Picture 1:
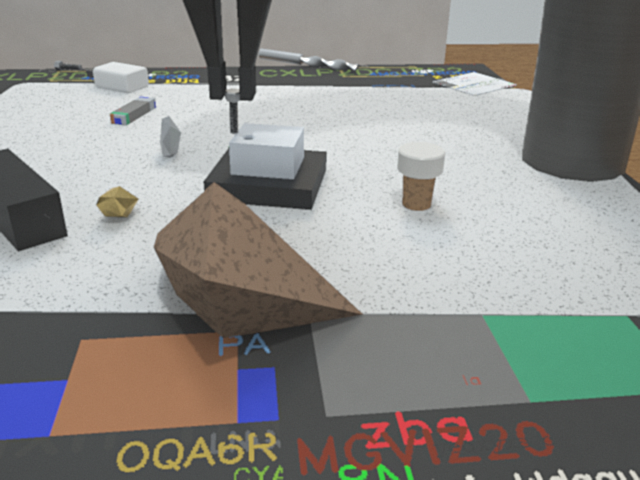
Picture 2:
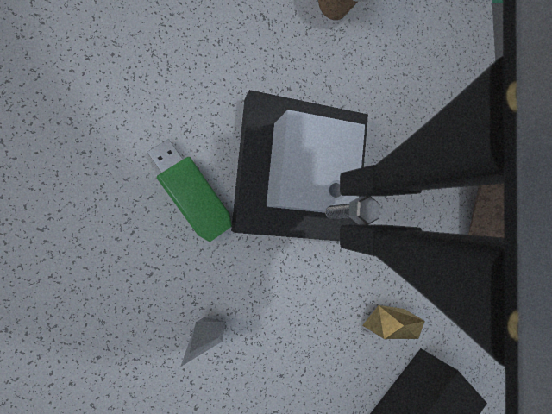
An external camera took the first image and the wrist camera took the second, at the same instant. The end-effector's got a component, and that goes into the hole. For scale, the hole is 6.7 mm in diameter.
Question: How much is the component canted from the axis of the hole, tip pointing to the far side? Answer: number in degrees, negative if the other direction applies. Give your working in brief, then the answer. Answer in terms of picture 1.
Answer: Tip at [234, 132]
20 mm back along its center line: [233, 103]
If it were straight, that would be at [232, 102]
The difference has a component of 0.6 px to the near side
At about 0.48 px/mm, that's 0.6 / 0.48 = 1.2 mm
Its tail end leans asin(1.2 / 20) = 3° that way, so its tip points to the far side
Answer: +3

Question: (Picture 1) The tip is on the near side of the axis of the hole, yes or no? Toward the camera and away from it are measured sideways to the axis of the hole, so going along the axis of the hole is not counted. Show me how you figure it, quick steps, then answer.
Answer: Picture 1: tip at [234, 132], hole at [248, 137]
Picture 2: tip at [330, 212], hole at [337, 190]
Let g be the gap along the axis, d the offset away from picture 1's camera, and s the offset to the right in picture 1
s ≈ -9.2 mm
In picture 1 it looks 3.5 mm out along the axis: 0.94 g + 0.35 d = 3.5
In picture 2 it looks -3.9 mm out along the axis: 0.45 g - 0.89 d - 0.03 s = -3.9
Solving: g = 1.7 mm, d = 5.5 mm
Answer: no

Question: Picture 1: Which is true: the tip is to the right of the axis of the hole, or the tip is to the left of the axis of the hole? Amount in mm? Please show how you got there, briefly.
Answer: Tip at [234, 132], hole at [248, 137]
Gap along the axis ≈ 1.7 mm
Pushed straight in, it lands at [234, 134]
Its miss has a component of 14.1 px left
Scale that way ≈ 1.54 px/mm
Offset = 14.1 / 1.54 = 9.2 mm
Answer: left, 9.2 mm

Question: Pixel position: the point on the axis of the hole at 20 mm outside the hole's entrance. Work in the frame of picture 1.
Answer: [247, 107]

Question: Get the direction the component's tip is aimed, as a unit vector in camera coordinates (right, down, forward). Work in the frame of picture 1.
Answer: [-0.05, 0.84, 0.54]

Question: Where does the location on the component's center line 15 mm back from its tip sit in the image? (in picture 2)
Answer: [349, 211]

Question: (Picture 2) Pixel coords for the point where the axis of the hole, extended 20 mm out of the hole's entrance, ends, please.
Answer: [360, 186]

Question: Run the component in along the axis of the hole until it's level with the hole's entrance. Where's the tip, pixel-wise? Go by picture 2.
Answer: [329, 212]
